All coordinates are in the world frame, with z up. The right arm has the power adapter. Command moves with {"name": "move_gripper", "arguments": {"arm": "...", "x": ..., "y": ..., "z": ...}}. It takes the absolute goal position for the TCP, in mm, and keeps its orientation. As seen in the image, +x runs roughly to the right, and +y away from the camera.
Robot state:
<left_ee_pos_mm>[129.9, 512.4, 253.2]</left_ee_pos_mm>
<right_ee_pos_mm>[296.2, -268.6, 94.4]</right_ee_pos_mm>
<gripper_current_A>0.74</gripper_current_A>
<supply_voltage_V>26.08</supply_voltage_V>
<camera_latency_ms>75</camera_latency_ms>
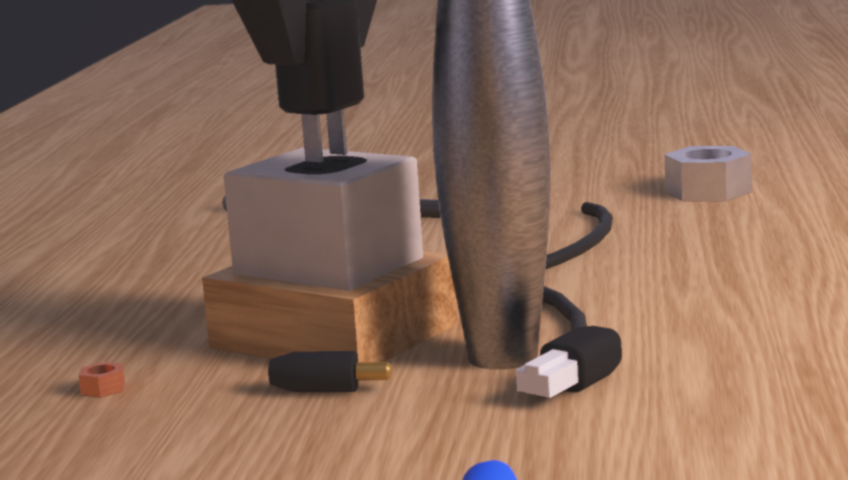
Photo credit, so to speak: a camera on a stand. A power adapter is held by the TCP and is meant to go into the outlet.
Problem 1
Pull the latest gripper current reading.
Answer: 0.74 A

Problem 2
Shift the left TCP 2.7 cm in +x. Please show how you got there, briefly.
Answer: Now at [129.9, 512.4, 253.2]
Move by [27.0, 0.0, 0.0]
x: 129.9 + 27.0 = 156.9
y: 512.4 + 0.0 = 512.4
z: 253.2 + 0.0 = 253.2
Answer: {"name": "move_gripper", "arguments": {"arm": "left", "x": 156.9, "y": 512.4, "z": 253.2}}
